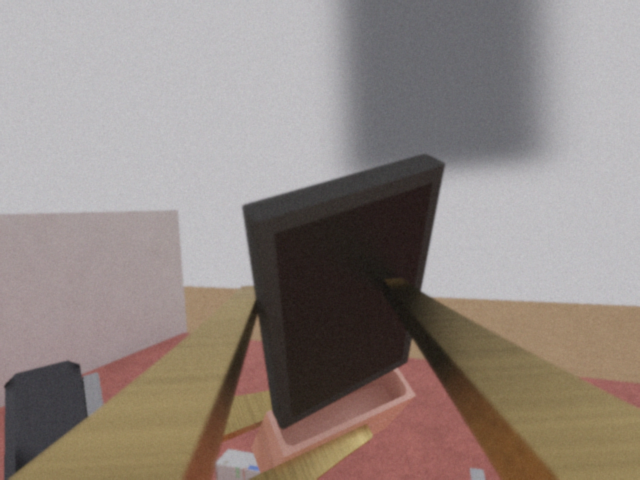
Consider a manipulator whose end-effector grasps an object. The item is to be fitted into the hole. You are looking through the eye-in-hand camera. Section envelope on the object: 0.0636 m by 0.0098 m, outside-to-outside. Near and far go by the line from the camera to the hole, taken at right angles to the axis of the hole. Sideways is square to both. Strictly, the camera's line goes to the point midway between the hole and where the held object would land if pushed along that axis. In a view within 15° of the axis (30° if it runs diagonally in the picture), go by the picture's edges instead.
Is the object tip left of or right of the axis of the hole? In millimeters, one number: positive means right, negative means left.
-5.5

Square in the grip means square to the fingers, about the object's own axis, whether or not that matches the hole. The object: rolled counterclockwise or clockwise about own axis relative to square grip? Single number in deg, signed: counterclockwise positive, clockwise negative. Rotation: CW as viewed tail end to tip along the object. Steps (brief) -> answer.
Across its tip, its midline runs from (276, 420) to (402, 354)
Square in the fingers, that would run from (269, 388) to (417, 380)
So it's rolled about 26° counterclockwise
=> 26

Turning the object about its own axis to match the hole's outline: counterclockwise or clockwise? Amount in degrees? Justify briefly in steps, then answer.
Across its tip, its midline runs from (276, 420) to (402, 354)
Matched to the hole, that would run from (275, 419) to (402, 354)
So it's rolled about 1° counterclockwise
=> Clockwise, 1 degree

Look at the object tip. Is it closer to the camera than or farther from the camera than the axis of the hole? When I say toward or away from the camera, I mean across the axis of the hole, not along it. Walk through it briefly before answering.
Tip at (343, 384), hole at (346, 403)
Gap along the axis ≈ 18.2 mm
Pushed straight in, it lands at (331, 403)
Its miss has a component of 9.6 px closer to the camera
Scale that way ≈ 1.94 px/mm
Offset = 9.6 / 1.94 = 4.9 mm
=> Closer

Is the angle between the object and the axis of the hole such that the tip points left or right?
Right

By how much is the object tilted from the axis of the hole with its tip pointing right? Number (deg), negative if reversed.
17
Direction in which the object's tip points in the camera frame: [0.02, 0.81, 0.58]
